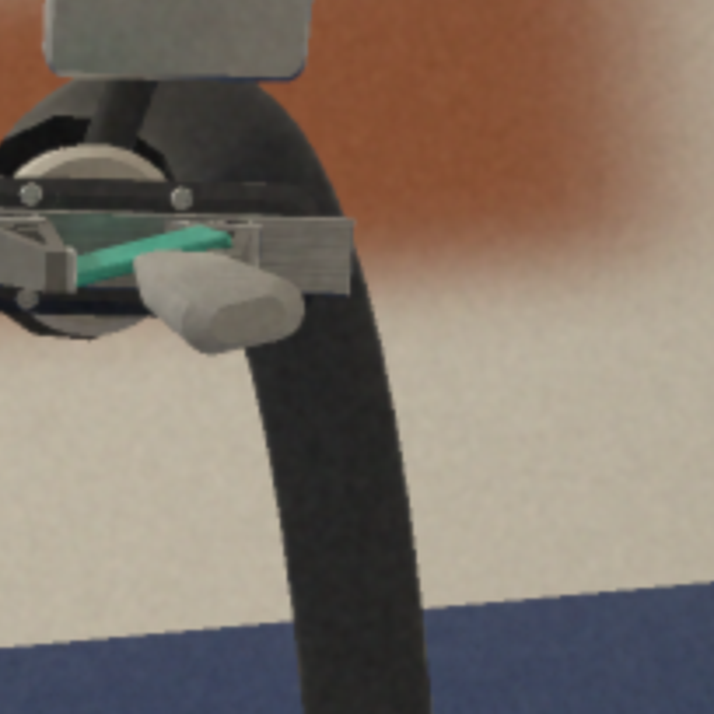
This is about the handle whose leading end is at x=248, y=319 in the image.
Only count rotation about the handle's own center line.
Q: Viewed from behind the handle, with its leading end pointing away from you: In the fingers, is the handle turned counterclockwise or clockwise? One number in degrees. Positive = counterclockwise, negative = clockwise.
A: -16

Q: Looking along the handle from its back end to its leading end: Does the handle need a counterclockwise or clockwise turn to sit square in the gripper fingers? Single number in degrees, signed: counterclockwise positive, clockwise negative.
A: 16

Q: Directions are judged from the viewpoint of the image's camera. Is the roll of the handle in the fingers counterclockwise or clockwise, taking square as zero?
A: Counterclockwise

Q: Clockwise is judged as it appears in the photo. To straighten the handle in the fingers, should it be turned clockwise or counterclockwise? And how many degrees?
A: Clockwise, 16°
